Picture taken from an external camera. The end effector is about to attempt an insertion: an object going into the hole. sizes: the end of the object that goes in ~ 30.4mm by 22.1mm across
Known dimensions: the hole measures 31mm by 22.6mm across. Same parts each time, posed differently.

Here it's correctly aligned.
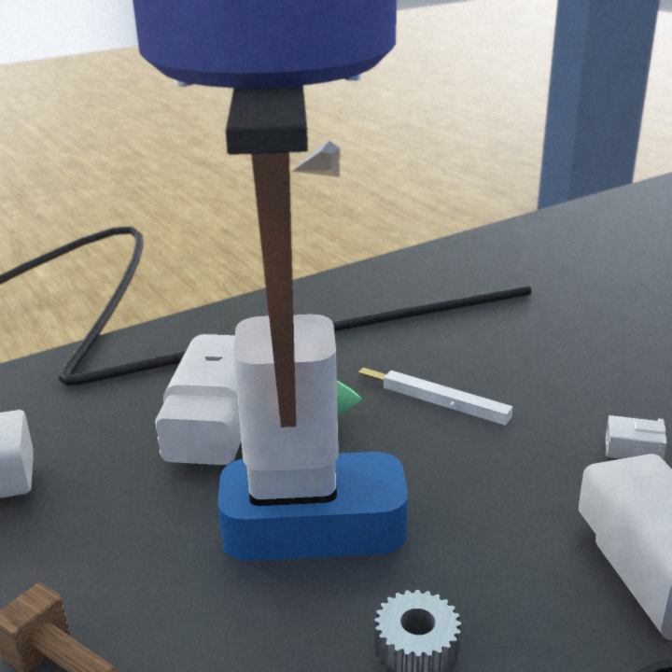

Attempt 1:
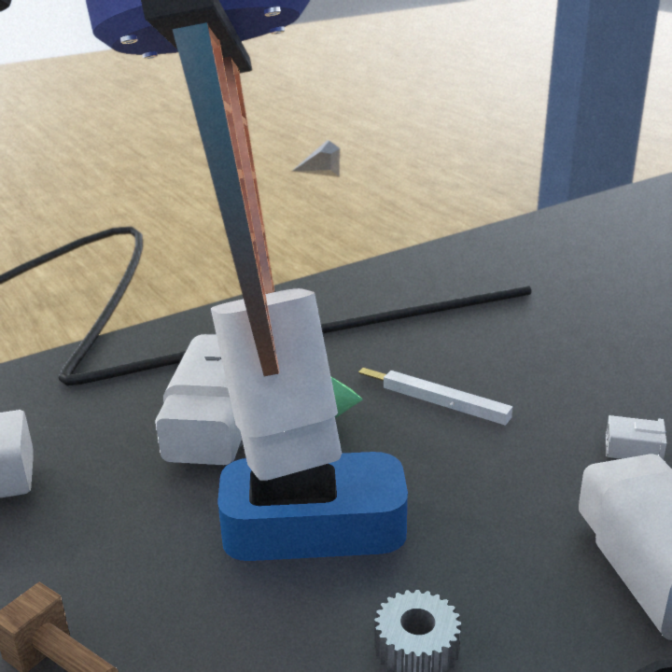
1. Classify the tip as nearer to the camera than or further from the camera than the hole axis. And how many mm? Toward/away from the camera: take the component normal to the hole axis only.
4.4 mm nearer
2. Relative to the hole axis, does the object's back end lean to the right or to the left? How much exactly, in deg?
8° left
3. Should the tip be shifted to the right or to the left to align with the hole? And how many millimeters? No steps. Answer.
1.1 mm left
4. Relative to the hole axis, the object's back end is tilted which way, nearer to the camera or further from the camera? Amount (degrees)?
20° further
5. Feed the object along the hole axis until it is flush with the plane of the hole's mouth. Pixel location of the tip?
[296, 491]

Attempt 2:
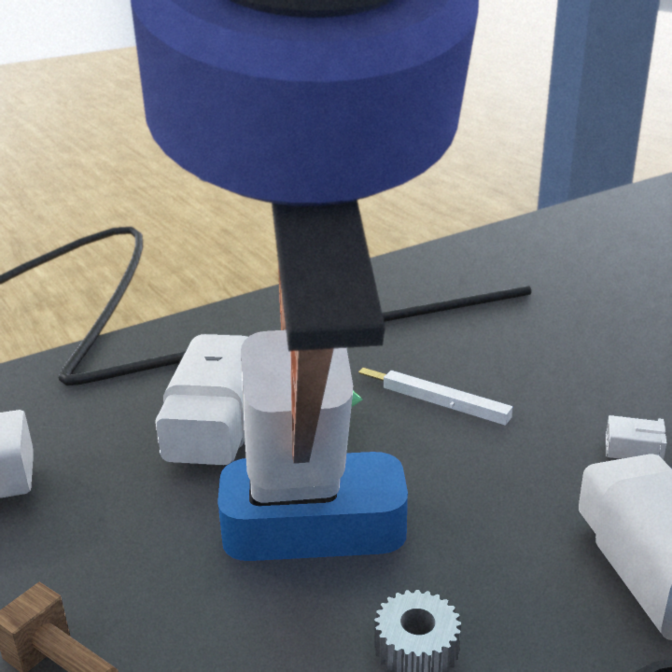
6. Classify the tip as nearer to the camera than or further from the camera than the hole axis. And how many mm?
4.5 mm nearer
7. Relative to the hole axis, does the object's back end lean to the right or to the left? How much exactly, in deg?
3° right
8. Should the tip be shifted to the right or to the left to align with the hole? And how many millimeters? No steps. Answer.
0.4 mm left
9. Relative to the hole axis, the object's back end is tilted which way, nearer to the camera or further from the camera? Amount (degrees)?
19° nearer
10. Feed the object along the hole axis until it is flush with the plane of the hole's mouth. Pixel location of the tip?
[294, 491]

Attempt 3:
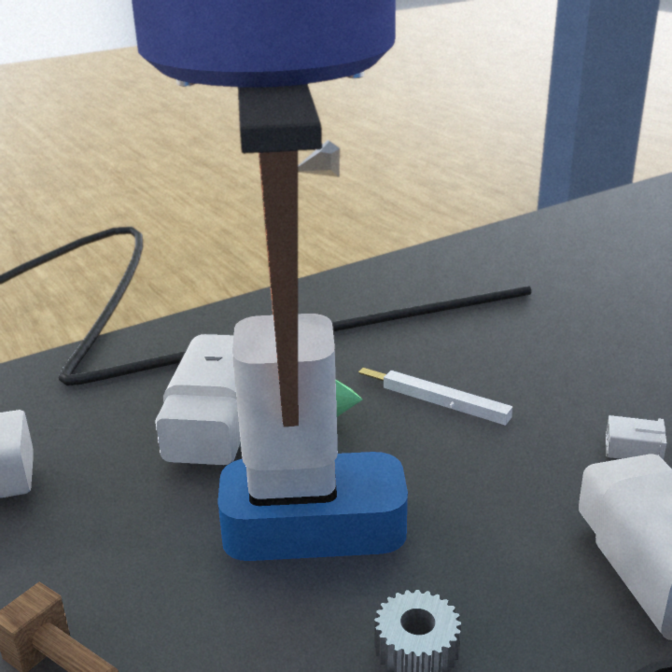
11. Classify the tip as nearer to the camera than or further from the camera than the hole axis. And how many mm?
0.1 mm nearer
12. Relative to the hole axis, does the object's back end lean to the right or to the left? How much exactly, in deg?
0°
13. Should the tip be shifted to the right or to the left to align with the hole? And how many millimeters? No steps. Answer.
0.2 mm right
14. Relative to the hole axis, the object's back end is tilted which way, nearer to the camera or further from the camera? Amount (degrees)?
0°
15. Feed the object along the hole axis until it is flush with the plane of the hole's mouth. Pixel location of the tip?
[292, 484]

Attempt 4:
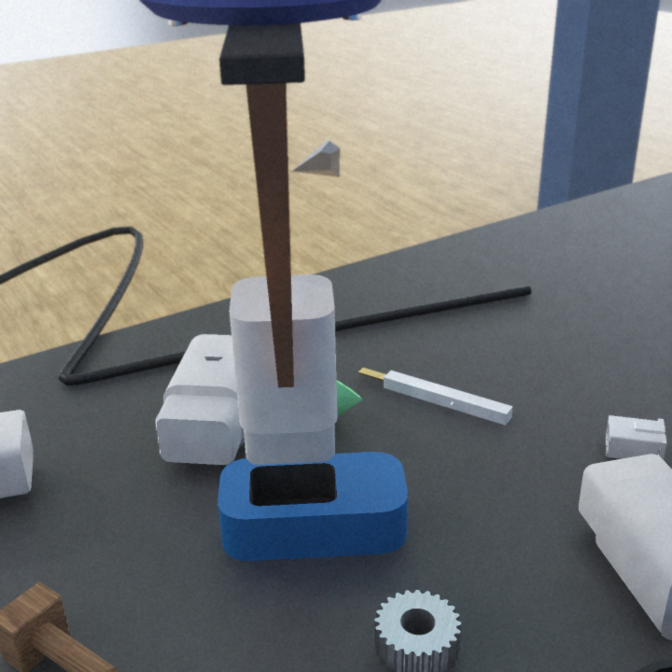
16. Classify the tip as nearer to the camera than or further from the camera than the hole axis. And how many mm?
0.0 mm
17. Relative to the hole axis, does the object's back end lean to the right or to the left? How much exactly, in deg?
0°
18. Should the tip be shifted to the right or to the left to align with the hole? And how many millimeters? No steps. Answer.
0.0 mm
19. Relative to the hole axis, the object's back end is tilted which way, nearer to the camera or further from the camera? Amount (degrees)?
0°
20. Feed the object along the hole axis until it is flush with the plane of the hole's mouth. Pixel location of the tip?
[292, 483]

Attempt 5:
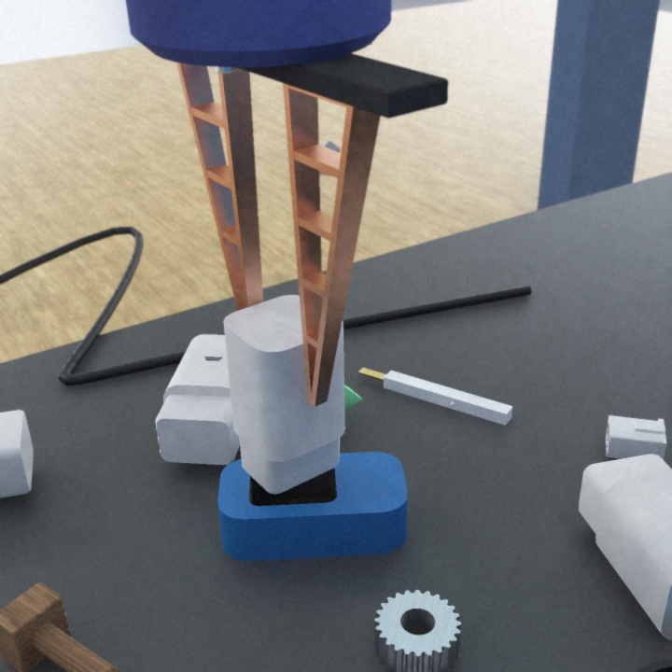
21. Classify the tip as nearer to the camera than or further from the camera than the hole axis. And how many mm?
0.1 mm further
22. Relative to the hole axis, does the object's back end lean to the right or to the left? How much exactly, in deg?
0°
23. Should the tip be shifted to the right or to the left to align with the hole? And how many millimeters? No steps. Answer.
0.2 mm right
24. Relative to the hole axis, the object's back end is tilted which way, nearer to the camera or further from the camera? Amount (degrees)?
0°
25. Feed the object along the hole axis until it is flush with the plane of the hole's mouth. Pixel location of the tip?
[292, 483]

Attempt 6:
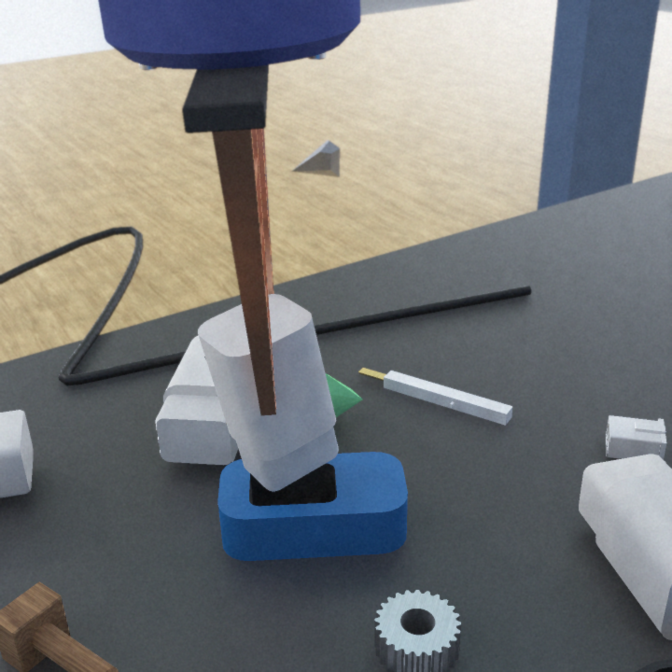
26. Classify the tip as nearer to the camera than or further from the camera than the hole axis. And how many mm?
4.2 mm further
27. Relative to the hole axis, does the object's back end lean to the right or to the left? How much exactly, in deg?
10° left
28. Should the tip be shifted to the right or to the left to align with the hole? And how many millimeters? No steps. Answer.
0.2 mm left
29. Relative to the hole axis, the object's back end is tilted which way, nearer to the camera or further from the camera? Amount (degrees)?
1° nearer
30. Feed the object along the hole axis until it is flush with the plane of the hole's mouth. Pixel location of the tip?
[293, 476]

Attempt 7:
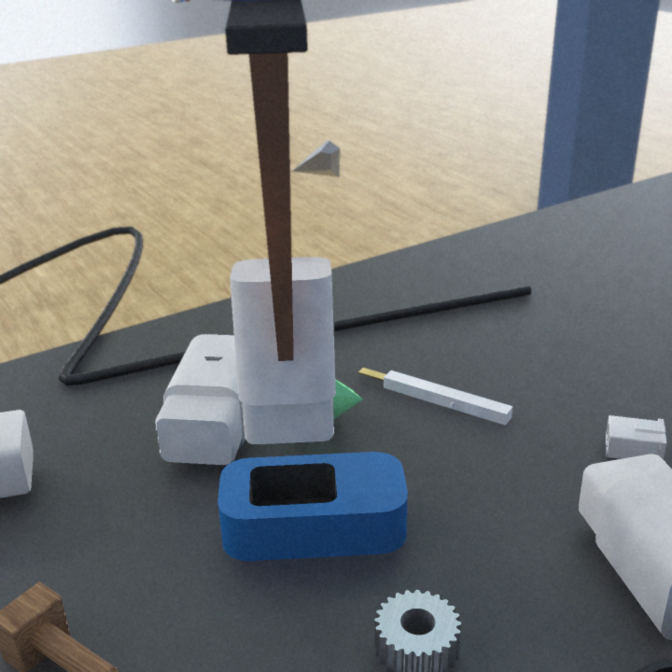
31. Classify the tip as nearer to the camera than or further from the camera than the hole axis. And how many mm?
2.3 mm further
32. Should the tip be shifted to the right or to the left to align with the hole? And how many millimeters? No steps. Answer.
0.0 mm
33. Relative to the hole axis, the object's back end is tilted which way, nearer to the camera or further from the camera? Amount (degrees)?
11° further
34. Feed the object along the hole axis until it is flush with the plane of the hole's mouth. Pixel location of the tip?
[292, 479]
